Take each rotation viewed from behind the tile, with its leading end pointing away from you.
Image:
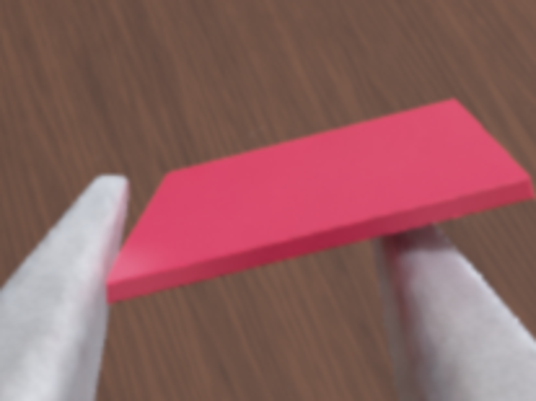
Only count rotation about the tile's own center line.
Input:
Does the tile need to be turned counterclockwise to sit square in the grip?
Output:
no
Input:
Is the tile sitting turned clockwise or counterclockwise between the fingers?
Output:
counterclockwise
